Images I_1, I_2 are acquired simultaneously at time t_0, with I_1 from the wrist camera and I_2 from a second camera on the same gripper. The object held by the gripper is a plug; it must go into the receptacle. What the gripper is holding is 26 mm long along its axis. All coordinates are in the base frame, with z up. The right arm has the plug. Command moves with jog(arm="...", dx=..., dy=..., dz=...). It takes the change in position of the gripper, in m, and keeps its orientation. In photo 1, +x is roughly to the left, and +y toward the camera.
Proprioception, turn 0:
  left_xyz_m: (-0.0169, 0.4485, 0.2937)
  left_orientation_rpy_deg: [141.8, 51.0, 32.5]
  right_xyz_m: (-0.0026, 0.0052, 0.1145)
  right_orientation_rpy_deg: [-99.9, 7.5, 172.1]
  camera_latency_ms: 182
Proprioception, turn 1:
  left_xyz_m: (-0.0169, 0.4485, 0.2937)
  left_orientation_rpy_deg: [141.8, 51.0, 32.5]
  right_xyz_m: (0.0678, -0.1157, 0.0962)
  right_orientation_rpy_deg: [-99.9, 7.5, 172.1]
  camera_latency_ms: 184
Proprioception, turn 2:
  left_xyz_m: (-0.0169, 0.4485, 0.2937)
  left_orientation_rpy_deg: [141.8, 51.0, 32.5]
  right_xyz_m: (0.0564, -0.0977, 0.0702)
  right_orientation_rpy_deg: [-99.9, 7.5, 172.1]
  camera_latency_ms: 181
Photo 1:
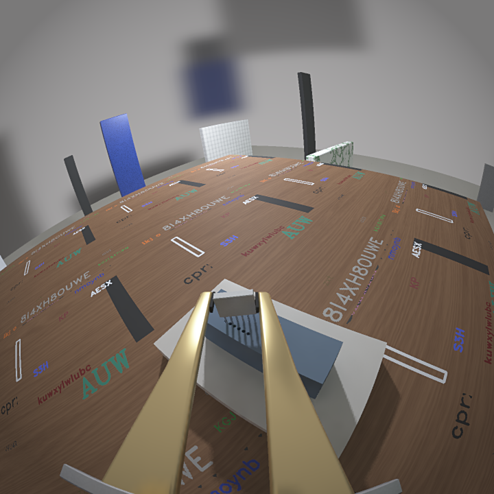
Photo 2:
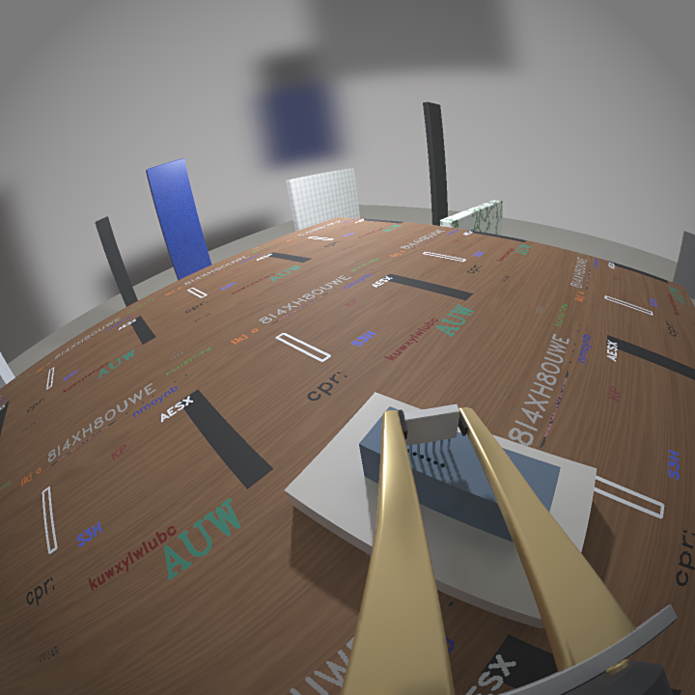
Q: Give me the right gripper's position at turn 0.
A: (-0.0026, 0.0052, 0.1145)

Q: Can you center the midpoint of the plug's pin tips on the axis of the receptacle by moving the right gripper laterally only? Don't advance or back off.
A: jog(arm="right", dx=0.0031, dy=0.0031, dz=0.0000)

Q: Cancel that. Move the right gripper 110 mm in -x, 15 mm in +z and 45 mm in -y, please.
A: jog(arm="right", dx=-0.1100, dy=-0.0450, dz=0.0150)
